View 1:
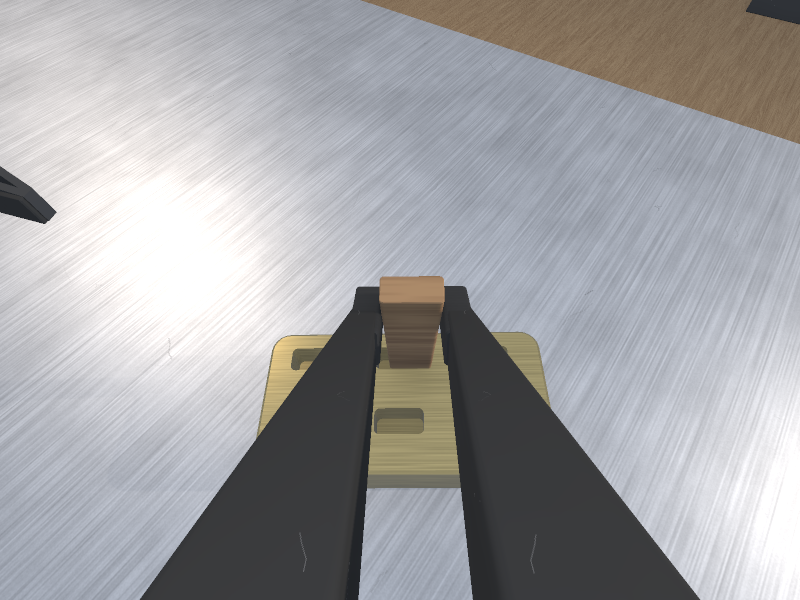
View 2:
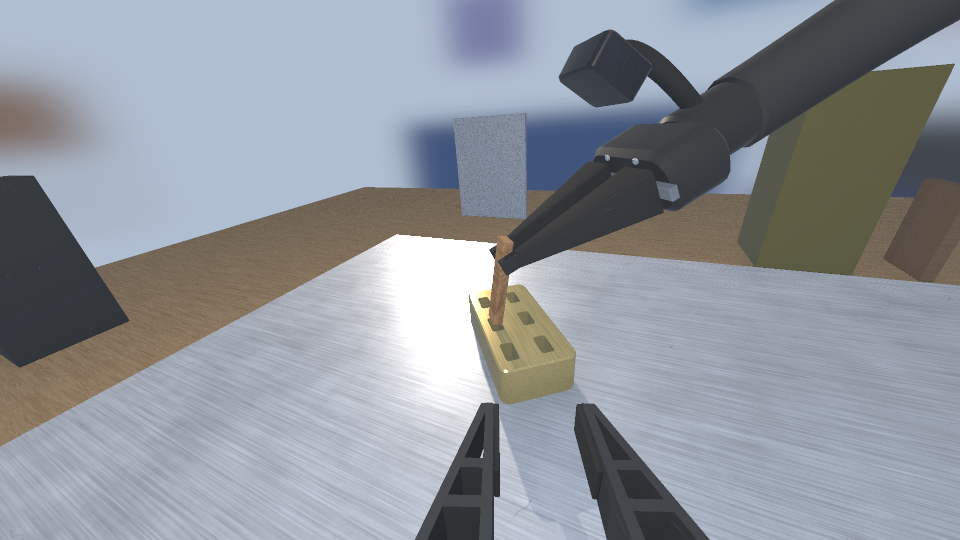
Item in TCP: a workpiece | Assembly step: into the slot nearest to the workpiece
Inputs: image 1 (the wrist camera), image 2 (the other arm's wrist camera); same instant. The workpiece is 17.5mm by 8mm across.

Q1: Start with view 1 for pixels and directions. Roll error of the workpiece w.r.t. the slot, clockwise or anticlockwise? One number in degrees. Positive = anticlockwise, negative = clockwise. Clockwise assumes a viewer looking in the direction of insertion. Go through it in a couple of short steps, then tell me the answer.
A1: Across its tip, its midline runs from (389, 359) to (430, 359)
Matched to the slot, that would run from (389, 359) to (430, 359)
So it's rolled about 0°
Answer: 0

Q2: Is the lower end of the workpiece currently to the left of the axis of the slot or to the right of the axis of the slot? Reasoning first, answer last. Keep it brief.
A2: Tip at (410, 359), slot at (399, 357)
Gap along the axis ≈ 0.9 mm
Pushed straight in, it lands at (410, 360)
Its miss has a component of 11.1 px to the right
Scale that way ≈ 2.34 px/mm
Offset = 11.1 / 2.34 = 4.7 mm
Answer: Right

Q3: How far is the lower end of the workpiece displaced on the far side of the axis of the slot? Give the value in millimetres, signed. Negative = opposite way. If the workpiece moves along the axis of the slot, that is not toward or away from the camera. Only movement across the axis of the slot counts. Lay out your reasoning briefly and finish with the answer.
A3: View 1: tip at (410, 359), slot at (399, 357)
View 2: tip at (495, 319), slot at (495, 323)
Let g be the gap along the axis, d the offset away from view 1's camera, and s the offset to the right in view 1
s ≈ 4.8 mm
In view 1 it looks -1.0 mm out along the axis: 0.42 g + 0.91 d - 0.03 s = -1.0
In view 2 it looks 3.6 mm out along the axis: 0.81 g - 0.17 d + 0.55 s = 3.6
Solving: g = 0.9 mm, d = -1.4 mm
Answer: -1.4

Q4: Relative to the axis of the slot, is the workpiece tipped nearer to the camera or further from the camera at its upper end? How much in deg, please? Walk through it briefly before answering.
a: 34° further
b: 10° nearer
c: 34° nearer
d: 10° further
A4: Tip at (410, 359)
50 mm back along its center line: (411, 318)
If it were straight, that would be at (408, 294)
The difference has a component of 22.5 px nearer to the camera
At about 2.64 px/mm, that's 22.5 / 2.64 = 8.5 mm
Its upper end leans asin(8.5 / 50) = 10° that way, so its tip points further from the camera
Answer: b

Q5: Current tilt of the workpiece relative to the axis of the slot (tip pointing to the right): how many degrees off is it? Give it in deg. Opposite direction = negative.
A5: -1
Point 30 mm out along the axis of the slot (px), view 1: (396, 323)
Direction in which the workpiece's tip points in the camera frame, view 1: [0.02, 0.39, 0.92]
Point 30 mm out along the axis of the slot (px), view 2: (493, 293)
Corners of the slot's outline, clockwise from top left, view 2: (486, 318), (498, 316), (504, 329), (492, 331)
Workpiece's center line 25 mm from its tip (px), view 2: (498, 293)
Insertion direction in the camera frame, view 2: [0.07, 0.90, 0.43]
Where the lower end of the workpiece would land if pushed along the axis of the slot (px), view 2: (495, 320)

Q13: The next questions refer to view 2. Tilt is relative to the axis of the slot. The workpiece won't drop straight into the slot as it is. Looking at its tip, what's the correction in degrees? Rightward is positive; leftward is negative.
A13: +9°
